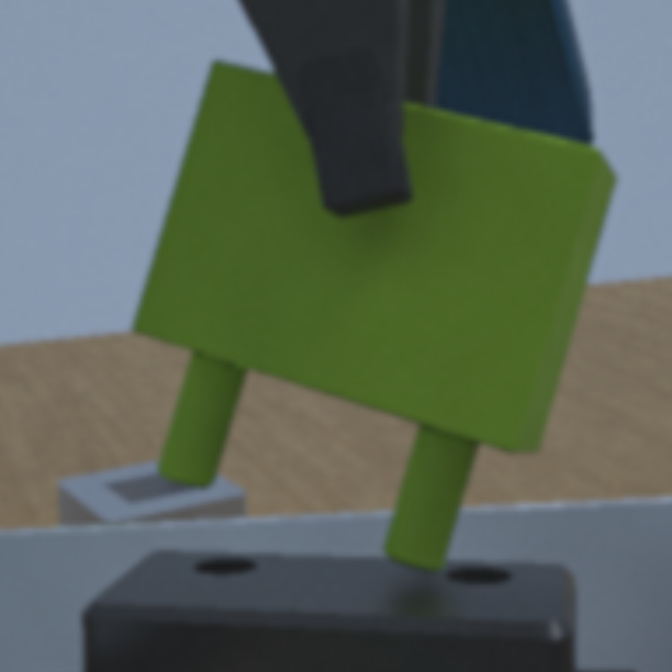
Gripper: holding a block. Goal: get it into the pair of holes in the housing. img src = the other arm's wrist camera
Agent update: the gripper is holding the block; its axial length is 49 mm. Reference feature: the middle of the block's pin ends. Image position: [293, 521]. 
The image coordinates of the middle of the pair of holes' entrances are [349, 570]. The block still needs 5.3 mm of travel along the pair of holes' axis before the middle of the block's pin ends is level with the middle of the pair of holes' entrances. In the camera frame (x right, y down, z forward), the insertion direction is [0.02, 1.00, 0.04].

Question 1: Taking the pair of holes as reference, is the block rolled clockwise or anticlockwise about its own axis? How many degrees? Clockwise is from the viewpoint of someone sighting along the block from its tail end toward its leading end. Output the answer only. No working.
9° clockwise

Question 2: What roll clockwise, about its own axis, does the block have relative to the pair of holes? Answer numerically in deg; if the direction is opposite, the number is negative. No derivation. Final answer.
9

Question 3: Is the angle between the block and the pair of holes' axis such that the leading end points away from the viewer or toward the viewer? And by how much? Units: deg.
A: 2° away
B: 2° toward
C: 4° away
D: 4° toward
D

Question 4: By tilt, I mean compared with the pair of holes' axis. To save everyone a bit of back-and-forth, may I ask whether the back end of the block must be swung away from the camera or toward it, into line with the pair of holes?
Toward

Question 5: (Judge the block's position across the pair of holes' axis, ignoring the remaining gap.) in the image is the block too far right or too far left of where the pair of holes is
too far left

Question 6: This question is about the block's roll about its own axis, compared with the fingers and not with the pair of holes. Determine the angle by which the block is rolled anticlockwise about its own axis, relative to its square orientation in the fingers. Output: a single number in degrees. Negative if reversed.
-8

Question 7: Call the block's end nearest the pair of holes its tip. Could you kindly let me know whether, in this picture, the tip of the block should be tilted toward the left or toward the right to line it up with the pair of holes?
The tip should be tilted toward the right.

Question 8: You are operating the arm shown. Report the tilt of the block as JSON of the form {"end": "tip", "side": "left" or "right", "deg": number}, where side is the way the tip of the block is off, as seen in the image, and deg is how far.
{"end": "tip", "side": "left", "deg": 17}
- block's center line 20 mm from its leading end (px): [343, 353]
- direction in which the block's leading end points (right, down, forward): [-0.28, 0.96, -0.04]
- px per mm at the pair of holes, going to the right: 8.8
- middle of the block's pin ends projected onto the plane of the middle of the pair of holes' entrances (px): [294, 567]
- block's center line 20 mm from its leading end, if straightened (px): [291, 347]
